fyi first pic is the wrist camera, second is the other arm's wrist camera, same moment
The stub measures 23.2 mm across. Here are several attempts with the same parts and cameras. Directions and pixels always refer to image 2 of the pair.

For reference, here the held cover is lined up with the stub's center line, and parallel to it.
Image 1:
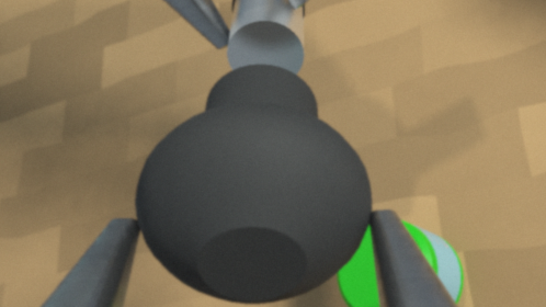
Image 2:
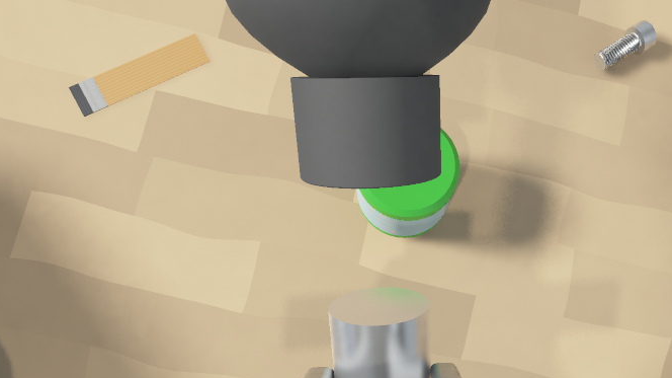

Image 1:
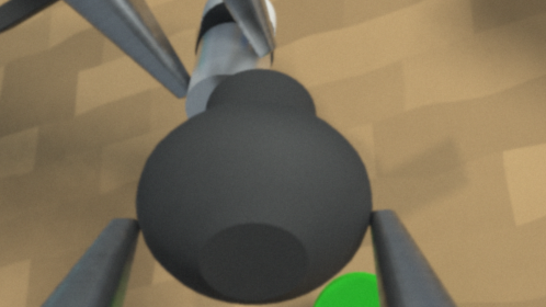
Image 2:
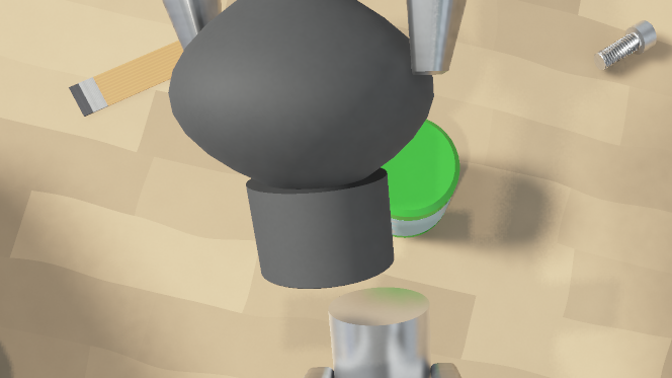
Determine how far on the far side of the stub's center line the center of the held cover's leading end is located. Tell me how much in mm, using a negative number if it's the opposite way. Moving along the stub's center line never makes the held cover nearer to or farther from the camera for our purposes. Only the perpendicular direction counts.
2.7
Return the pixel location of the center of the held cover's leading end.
(329, 264)
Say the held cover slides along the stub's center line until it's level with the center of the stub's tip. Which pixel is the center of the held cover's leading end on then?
(332, 304)
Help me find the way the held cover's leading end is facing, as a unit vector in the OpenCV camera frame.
[0.04, 0.92, 0.39]
